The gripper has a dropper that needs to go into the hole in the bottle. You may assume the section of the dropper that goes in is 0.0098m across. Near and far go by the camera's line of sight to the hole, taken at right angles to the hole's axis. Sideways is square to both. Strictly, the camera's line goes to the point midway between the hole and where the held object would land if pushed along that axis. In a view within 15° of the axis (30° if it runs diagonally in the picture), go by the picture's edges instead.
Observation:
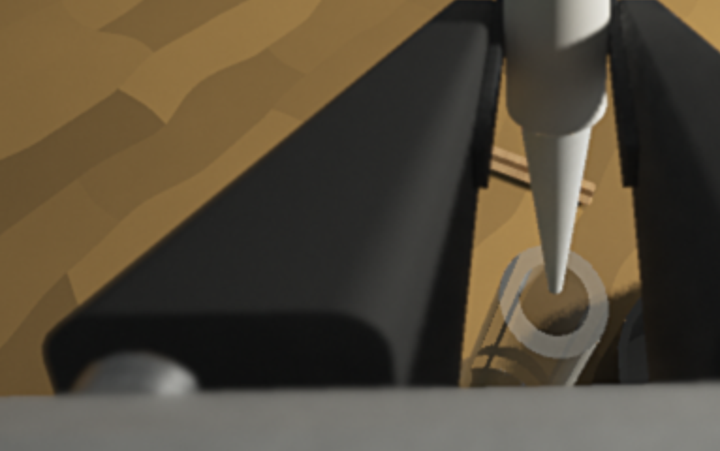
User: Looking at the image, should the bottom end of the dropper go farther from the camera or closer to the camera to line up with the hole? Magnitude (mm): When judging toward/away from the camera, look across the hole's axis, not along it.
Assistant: farther, 6.7 mm
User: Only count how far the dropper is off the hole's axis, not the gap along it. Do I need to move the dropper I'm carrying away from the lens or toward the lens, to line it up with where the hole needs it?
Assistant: I need to move it away from the lens.
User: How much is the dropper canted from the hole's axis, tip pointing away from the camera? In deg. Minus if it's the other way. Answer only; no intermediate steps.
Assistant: -5
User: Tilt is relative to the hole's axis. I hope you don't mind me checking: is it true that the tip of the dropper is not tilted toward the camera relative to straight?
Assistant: No
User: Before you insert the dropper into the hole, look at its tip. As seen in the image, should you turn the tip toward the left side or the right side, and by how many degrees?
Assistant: The left side, 18 degrees
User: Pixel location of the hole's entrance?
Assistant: (554, 298)
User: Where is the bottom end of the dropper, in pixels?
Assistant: (555, 288)
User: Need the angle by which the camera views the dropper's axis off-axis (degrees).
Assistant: 41 degrees
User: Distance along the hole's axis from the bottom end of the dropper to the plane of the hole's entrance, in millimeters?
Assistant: 12.7 mm
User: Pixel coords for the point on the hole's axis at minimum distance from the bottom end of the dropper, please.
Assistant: (576, 253)
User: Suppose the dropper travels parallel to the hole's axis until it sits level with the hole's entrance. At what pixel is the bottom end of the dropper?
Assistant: (533, 333)
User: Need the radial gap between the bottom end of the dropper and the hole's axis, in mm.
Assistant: 6.7 mm
